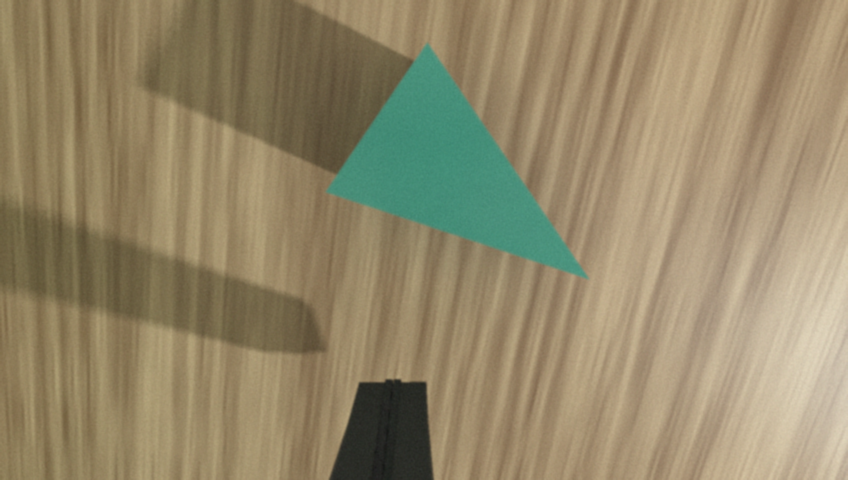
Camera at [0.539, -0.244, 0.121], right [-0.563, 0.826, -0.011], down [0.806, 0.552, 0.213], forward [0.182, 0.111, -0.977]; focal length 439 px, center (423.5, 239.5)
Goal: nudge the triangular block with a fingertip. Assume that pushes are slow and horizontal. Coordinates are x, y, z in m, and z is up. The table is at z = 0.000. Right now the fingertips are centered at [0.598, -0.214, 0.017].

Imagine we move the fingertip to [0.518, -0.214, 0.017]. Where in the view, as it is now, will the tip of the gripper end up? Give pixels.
[585, 145]

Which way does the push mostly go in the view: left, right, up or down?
up

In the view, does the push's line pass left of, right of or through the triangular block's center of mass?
Right of it

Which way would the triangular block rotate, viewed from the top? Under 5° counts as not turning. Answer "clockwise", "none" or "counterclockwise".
counterclockwise

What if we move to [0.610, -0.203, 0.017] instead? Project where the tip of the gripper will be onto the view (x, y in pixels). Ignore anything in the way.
[405, 452]
